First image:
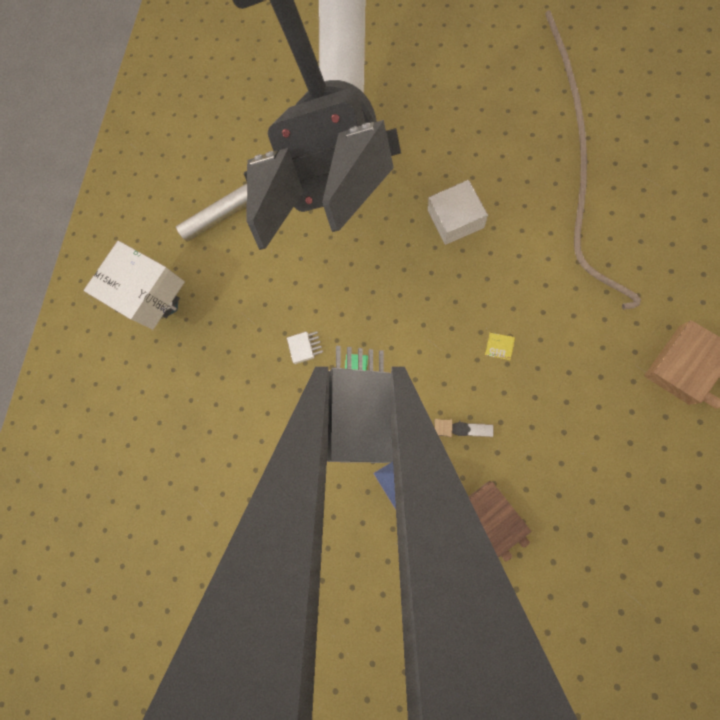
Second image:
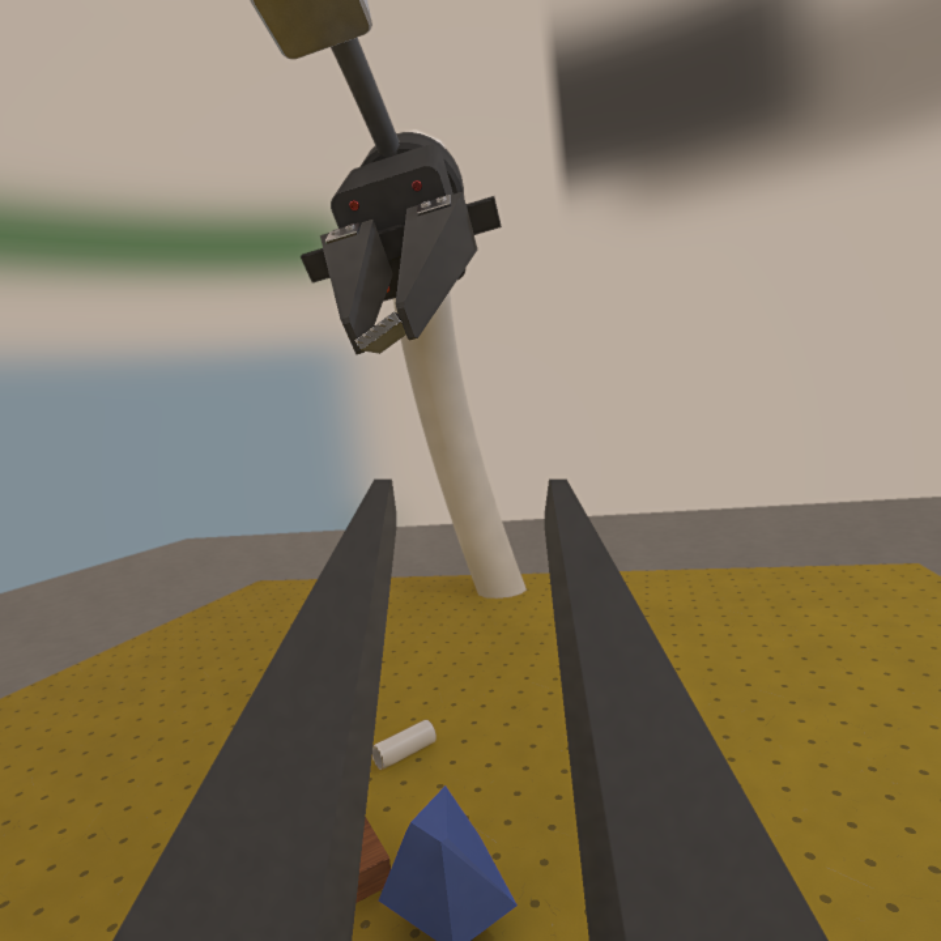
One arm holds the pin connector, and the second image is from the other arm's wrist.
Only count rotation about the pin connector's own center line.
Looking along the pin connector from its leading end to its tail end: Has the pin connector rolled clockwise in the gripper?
No
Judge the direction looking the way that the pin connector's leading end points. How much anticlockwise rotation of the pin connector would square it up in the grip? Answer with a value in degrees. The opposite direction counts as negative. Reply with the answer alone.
20
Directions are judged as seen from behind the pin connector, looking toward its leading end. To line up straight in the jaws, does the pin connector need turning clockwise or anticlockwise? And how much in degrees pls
Anticlockwise, 20°
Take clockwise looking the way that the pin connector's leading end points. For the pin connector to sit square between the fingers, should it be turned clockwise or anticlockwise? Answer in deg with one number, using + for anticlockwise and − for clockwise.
20
